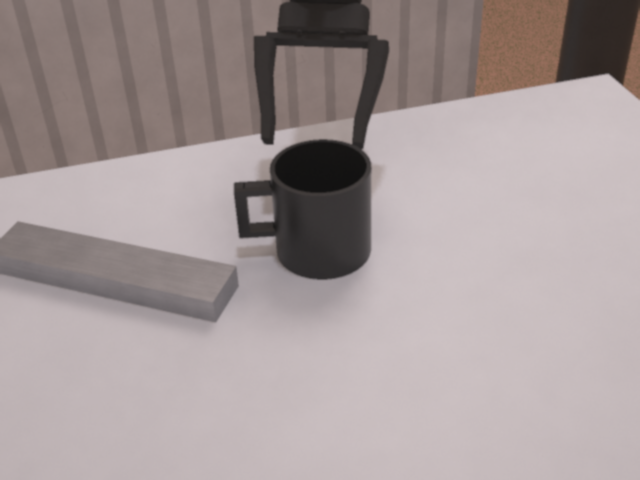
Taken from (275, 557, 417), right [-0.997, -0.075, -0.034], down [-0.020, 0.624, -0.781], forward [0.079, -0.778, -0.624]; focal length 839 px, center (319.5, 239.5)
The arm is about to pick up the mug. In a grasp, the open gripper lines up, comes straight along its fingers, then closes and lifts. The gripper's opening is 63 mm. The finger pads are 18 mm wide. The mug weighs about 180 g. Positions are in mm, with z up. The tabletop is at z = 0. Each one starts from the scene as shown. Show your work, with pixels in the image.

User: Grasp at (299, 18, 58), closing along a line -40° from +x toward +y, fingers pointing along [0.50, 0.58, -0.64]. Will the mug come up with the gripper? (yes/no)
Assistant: Open fingertips: (327, 152) and (388, 182)
Their height above the table: 58 mm
Way in: clear.
The fingers overlap it by 6 mm from their tips.
They meet a corner or a slope.
That's too steep for friction to hold.
Answer: no

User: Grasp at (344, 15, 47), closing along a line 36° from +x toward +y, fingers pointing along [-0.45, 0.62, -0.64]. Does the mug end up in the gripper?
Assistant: Open fingertips: (264, 188) and (333, 162)
Their height above the table: 47 mm
Way in: clear.
The fingers overlap it by 7 mm from their tips.
They only catch its edge, so the first finger pushes it aside.
Answer: No.

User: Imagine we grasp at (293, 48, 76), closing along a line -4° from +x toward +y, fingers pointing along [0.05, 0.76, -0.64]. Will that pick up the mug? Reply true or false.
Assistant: Open fingertips: (321, 166) and (408, 171)
Their height above the table: 76 mm
Way in: clear.
The fingers overlap it by 12 mm from their tips.
Width at the pads: 6 mm
Once gripped, the pads press on it about 5° from head-on.
Weight: about 180 g
Center of mass: (314, 215)
The pads can hold that.
Answer: true

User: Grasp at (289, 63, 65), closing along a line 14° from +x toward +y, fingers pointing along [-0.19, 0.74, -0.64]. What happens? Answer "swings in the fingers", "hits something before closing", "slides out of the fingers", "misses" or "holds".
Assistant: Open fingertips: (325, 199) and (411, 187)
Their height above the table: 65 mm
Way in: clear.
The fingers overlap it by 30 mm from their tips.
Width at the pads: 16 mm
Once gripped, the pads press on it about 10° from head-on.
Weight: about 180 g
Center of mass: (314, 215)
The pads can hold that.
Answer: holds
